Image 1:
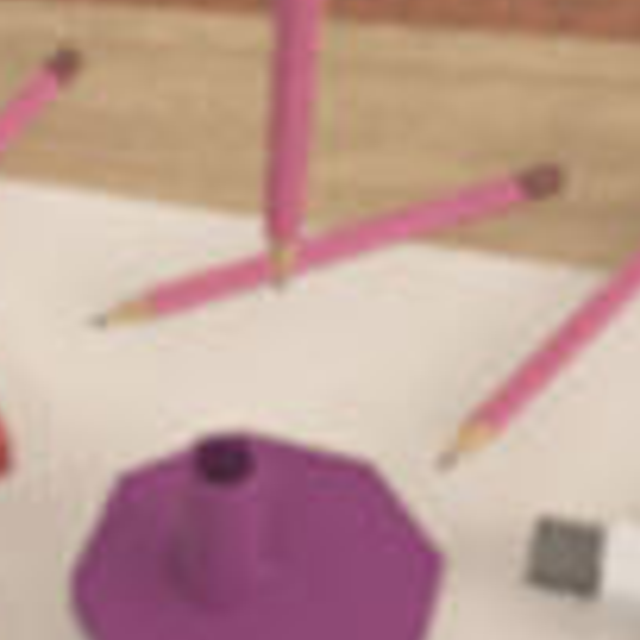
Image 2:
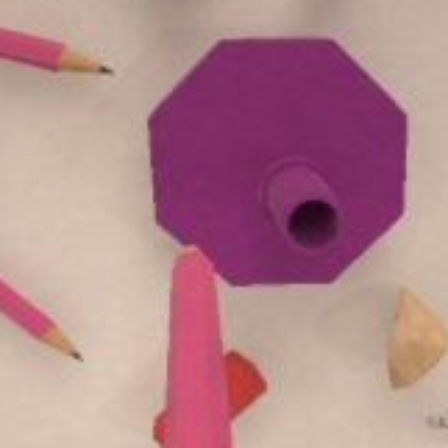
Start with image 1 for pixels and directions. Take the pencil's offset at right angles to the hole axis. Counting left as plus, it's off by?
-9.7 mm
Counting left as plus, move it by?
9.7 mm
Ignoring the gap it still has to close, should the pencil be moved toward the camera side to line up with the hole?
Yes
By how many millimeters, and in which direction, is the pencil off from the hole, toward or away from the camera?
29.2 mm away from the camera
